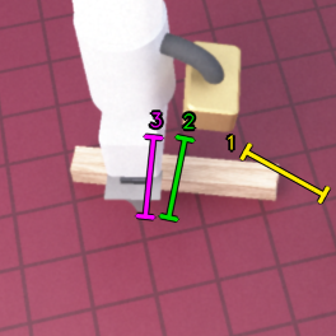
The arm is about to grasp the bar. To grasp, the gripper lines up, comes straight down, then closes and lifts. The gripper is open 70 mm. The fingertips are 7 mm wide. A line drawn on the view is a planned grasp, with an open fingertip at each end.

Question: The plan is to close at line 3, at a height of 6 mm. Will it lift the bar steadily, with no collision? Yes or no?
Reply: Yes
